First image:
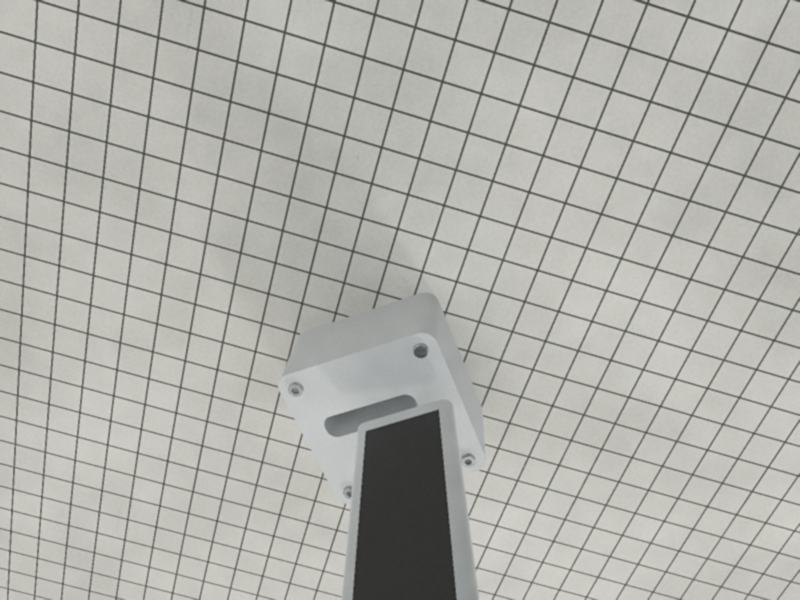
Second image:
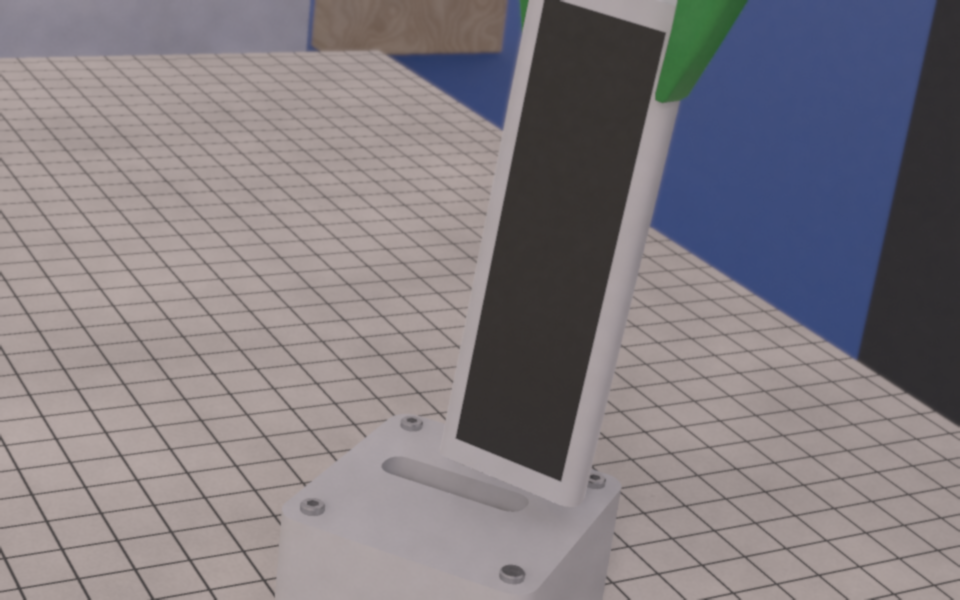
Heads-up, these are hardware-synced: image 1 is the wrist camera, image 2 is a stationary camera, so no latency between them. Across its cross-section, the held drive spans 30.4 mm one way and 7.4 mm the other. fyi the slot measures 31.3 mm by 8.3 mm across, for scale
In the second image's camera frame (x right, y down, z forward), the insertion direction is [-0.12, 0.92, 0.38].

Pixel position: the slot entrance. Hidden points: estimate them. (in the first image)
[370, 416]

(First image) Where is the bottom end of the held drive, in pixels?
[405, 420]

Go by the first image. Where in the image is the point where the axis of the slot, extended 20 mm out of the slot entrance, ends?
[363, 456]

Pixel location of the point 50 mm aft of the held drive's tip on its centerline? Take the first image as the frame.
[407, 539]

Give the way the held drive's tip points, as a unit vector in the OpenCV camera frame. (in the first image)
[0.00, -0.40, 0.91]

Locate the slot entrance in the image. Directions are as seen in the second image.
[454, 483]

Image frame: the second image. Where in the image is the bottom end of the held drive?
[511, 474]

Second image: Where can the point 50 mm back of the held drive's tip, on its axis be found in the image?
[562, 242]

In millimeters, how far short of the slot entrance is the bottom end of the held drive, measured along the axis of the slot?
6.4 mm

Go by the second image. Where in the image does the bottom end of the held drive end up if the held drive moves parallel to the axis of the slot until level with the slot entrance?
[506, 503]

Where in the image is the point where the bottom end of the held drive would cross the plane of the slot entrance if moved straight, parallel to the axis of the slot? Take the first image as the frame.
[407, 408]

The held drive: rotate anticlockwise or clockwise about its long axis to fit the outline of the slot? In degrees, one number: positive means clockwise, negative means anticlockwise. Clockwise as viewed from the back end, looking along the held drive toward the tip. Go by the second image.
-2

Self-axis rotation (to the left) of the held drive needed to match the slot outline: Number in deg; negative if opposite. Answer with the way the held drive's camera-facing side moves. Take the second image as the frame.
-2

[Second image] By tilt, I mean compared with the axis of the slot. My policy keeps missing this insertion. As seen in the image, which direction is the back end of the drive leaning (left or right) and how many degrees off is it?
Right, 4 degrees

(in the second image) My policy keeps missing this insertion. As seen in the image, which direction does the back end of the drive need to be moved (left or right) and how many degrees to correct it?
Left, 4 degrees

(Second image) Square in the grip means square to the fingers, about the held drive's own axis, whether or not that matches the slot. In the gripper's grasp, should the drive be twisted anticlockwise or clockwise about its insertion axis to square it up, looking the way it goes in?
Clockwise

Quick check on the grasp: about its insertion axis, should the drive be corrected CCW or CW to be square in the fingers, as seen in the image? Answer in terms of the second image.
CW

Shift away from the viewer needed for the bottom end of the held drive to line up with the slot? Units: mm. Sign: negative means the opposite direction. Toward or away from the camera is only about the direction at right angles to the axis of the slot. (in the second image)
5.2

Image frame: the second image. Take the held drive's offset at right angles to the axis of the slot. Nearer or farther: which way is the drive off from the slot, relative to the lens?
Nearer

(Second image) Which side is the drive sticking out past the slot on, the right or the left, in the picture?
right

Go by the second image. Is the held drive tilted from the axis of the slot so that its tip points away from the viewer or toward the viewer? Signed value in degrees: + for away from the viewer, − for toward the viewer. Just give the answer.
1
